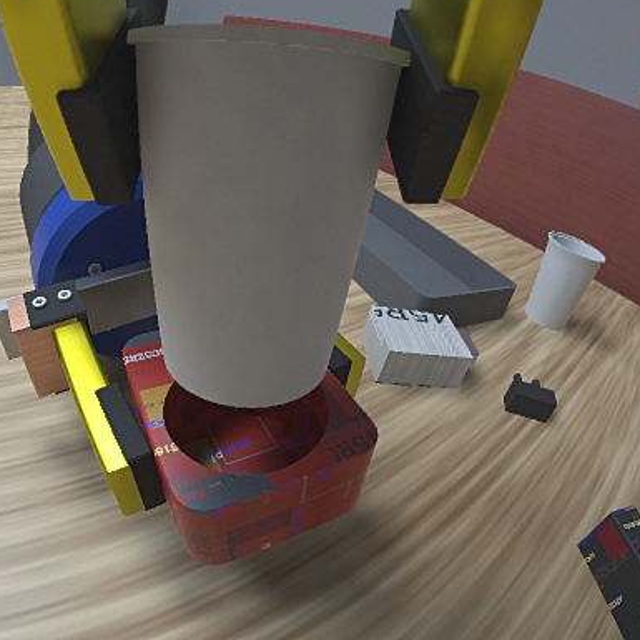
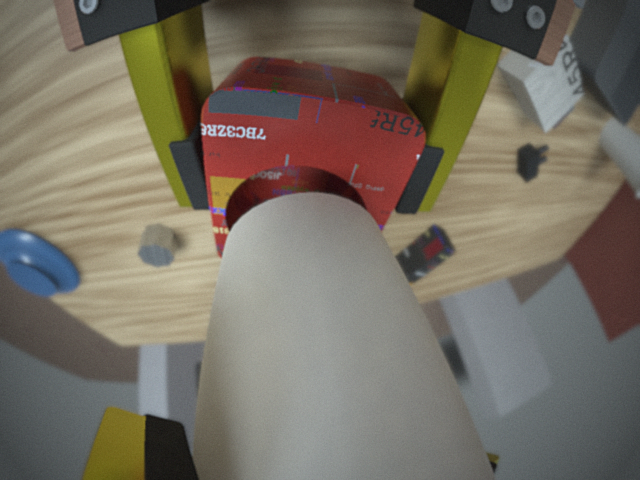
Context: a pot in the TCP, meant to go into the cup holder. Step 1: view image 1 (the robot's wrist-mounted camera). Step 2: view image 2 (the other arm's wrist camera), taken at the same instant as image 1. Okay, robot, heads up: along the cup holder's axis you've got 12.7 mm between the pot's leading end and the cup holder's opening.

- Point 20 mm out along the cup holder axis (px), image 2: (294, 293)
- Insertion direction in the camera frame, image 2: [-0.03, -0.77, 0.64]
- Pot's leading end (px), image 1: (246, 353)
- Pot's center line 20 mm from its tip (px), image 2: (316, 341)
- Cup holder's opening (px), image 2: (295, 224)
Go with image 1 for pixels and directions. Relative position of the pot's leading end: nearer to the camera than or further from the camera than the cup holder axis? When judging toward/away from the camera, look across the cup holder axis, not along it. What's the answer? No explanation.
Further
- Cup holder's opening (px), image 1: (245, 406)
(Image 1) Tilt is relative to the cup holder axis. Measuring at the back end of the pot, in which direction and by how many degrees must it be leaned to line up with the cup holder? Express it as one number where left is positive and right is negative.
+3°
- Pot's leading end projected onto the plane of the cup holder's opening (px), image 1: (246, 393)
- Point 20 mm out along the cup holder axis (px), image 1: (245, 339)
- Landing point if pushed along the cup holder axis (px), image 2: (304, 215)
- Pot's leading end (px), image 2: (304, 257)
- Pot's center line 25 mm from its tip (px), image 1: (253, 243)
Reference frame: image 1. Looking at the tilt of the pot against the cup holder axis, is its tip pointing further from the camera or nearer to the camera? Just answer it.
Nearer
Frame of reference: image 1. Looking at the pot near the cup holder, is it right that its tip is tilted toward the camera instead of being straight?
Yes
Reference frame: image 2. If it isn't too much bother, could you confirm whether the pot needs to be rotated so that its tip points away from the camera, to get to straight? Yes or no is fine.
No
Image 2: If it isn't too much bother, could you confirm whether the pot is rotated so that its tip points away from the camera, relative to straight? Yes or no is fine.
Yes
